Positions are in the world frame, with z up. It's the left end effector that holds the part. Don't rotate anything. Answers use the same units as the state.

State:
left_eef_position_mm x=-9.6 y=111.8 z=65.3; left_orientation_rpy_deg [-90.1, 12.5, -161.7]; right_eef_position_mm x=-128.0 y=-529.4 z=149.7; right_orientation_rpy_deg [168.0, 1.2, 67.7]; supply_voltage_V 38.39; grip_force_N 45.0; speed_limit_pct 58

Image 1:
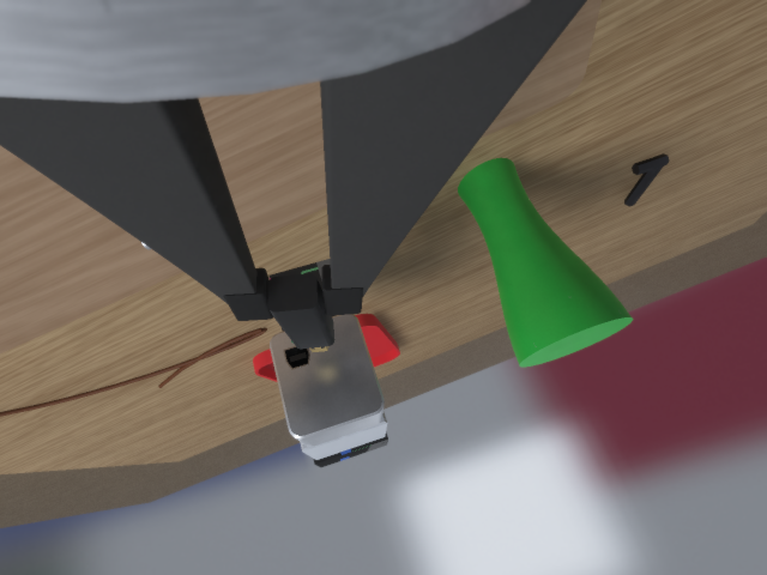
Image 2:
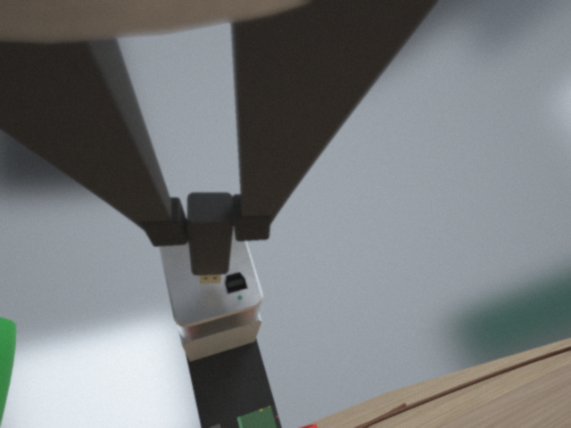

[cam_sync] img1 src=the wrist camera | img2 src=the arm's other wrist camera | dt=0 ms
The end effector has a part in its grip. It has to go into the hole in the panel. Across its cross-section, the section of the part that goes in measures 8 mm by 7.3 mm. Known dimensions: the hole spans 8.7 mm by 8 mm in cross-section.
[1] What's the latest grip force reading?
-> 45.0 N
